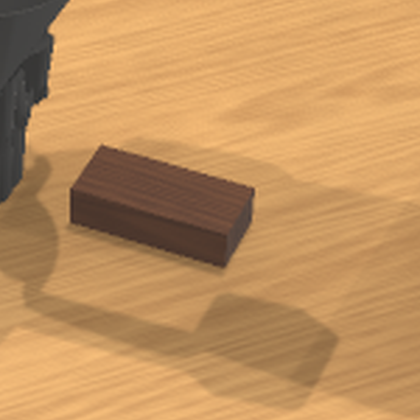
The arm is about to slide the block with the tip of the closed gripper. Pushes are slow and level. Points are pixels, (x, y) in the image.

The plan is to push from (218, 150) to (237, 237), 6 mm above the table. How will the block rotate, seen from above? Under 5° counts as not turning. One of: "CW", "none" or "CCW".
CW

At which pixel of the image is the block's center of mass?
(161, 205)

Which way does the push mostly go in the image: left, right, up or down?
down
